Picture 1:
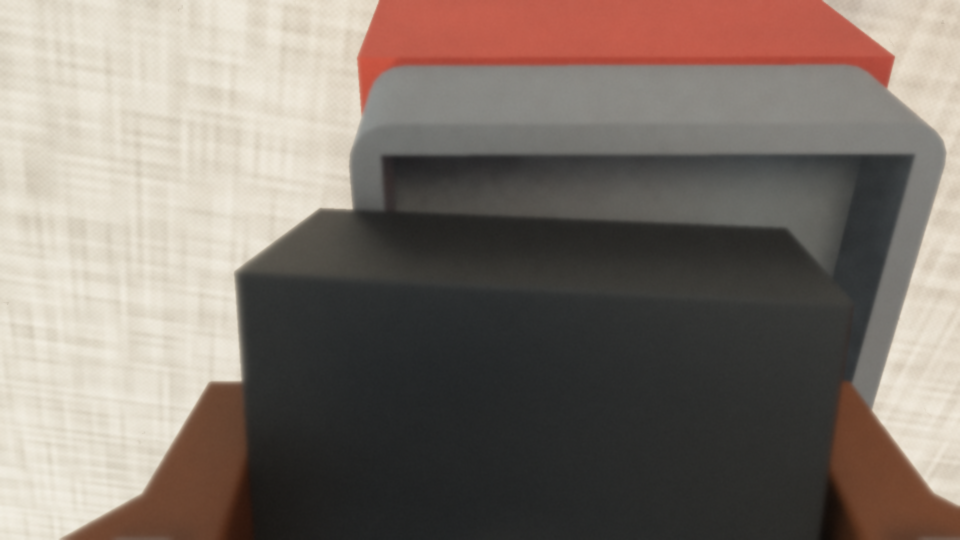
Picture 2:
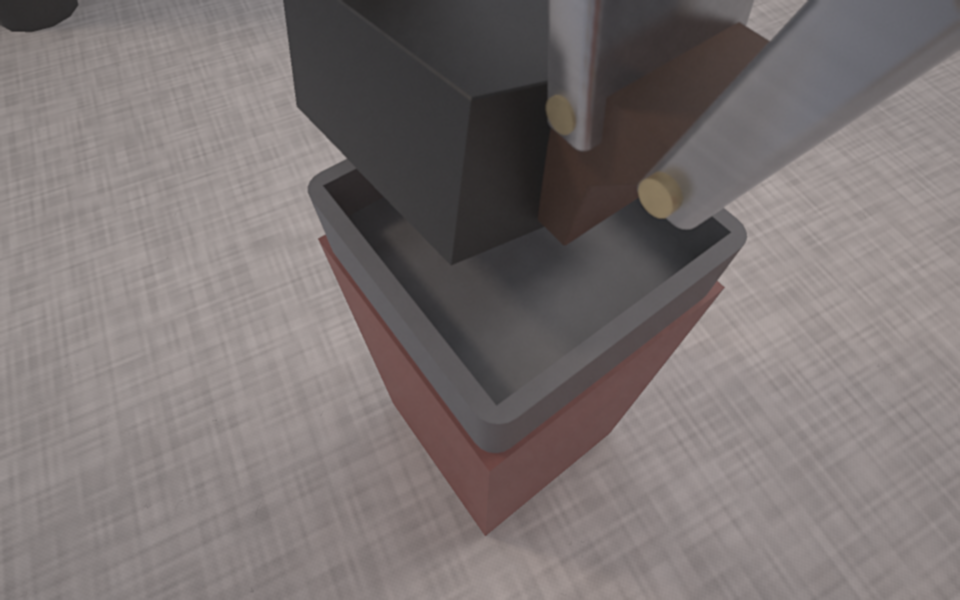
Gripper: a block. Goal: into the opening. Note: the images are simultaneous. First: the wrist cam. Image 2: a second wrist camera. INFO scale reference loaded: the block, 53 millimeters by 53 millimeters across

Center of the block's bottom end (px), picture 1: (538, 427)
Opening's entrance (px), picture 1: (625, 367)
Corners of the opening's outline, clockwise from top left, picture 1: (380, 154), (915, 153), (811, 528), (405, 529)
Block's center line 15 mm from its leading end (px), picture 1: (530, 491)
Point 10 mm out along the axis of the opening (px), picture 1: (637, 417)
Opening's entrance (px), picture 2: (522, 208)
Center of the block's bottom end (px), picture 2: (481, 143)
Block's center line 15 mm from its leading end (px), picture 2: (492, 68)
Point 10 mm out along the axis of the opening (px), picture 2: (526, 175)
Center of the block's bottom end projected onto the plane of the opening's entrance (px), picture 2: (481, 177)
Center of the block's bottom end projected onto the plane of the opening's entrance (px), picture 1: (534, 377)
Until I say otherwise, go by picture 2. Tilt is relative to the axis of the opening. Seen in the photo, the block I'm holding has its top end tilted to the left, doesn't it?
No
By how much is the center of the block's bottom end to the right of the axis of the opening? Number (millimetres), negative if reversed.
-9.0
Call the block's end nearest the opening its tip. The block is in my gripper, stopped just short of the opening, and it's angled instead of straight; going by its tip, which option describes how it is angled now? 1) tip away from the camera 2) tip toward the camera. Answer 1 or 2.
2
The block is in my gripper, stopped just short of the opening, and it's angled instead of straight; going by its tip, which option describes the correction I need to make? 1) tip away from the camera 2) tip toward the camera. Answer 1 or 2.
1
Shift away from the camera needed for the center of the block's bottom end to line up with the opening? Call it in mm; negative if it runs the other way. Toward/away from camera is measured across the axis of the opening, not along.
-8.1
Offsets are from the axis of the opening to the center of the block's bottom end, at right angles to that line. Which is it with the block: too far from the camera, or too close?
Too far from the camera, 8.1 mm.
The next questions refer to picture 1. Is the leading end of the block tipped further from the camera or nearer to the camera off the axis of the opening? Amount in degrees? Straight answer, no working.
16° further
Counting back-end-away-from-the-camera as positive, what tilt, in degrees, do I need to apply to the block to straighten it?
16 degrees
